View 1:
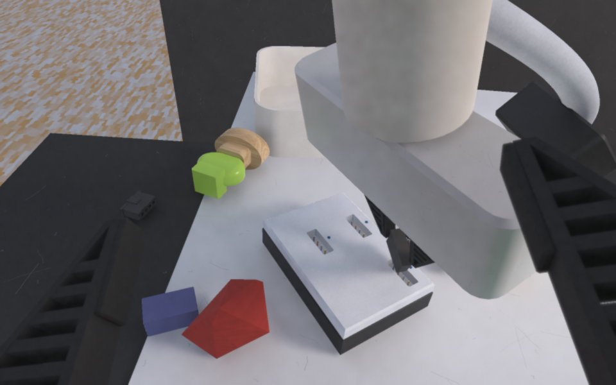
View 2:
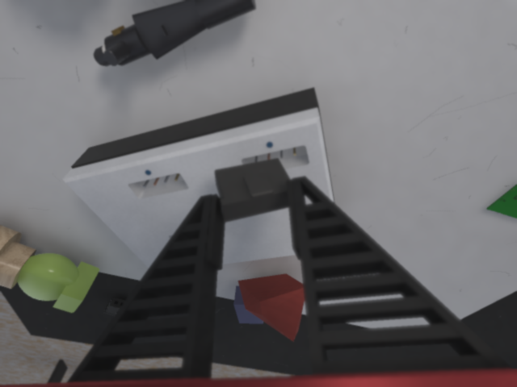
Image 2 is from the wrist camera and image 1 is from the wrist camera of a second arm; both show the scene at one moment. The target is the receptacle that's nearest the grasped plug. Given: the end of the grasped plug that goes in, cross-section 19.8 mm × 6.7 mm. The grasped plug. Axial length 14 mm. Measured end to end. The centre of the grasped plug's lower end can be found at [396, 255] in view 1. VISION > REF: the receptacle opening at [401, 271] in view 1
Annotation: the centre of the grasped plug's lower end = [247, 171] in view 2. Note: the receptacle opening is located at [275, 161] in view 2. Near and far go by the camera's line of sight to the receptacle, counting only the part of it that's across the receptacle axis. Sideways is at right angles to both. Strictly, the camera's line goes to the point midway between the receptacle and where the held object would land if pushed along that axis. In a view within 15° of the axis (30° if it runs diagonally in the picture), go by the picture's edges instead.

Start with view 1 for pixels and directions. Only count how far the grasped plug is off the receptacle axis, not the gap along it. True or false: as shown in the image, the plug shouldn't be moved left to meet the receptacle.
True
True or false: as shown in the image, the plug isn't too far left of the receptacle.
False
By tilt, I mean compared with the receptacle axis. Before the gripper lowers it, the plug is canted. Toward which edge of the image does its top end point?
Right
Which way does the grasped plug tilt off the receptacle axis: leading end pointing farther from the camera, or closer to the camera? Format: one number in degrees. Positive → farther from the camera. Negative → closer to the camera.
20
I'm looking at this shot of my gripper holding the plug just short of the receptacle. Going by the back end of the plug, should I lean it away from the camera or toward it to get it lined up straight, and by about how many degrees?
Away from the camera, 20°
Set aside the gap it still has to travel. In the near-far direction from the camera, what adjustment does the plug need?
Move it nearer the camera.
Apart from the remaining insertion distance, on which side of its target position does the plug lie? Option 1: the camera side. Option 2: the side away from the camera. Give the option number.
2
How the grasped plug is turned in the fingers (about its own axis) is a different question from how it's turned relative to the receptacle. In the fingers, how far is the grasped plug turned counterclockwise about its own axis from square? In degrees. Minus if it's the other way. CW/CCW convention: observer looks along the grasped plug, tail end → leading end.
-19
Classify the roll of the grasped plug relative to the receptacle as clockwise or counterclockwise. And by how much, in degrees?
Clockwise, 18°
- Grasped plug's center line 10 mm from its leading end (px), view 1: [400, 249]
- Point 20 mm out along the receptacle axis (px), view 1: [409, 247]
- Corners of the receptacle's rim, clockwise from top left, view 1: [385, 261], [395, 257], [419, 281], [409, 287]
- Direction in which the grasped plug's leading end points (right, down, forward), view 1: [-0.05, 0.47, 0.88]
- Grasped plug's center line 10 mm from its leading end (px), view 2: [257, 194]
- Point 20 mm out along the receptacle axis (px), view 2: [274, 206]
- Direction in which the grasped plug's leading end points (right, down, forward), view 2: [-0.31, -0.70, 0.65]
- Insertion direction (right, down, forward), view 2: [0.05, -0.67, 0.74]
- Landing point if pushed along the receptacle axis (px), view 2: [248, 162]
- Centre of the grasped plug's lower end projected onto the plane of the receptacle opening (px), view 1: [394, 260]
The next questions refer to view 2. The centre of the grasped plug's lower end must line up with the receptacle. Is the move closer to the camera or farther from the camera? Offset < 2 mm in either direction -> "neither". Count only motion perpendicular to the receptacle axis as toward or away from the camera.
neither
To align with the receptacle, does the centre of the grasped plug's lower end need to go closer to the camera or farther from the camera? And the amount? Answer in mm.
Closer, 1 mm
